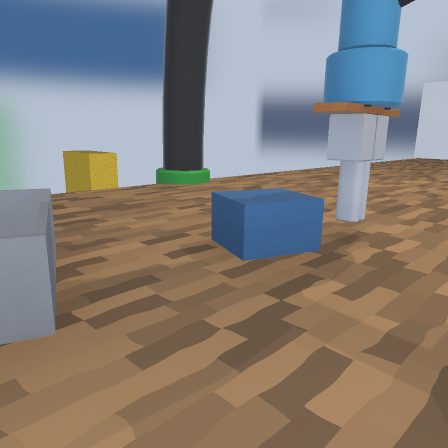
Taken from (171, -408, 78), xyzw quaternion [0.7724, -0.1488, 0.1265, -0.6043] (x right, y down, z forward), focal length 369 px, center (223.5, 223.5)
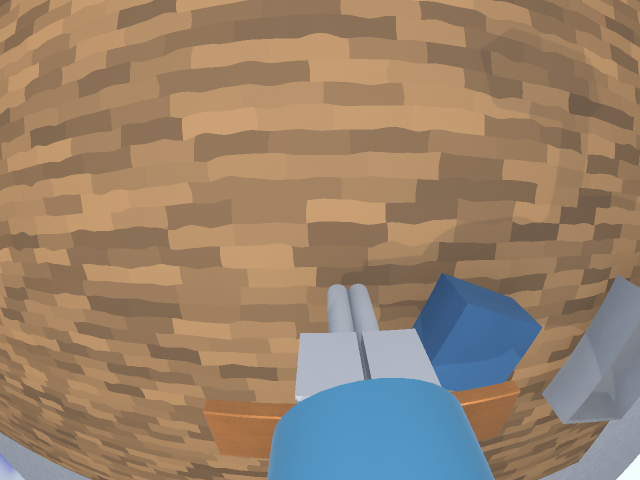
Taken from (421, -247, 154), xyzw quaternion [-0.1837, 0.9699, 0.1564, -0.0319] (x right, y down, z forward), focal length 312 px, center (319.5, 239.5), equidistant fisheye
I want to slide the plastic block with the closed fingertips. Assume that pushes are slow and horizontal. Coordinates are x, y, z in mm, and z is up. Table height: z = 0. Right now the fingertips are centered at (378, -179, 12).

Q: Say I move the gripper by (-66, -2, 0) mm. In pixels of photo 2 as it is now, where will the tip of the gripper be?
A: (449, 327)

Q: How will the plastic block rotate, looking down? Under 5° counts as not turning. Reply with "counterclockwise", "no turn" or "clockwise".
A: no turn
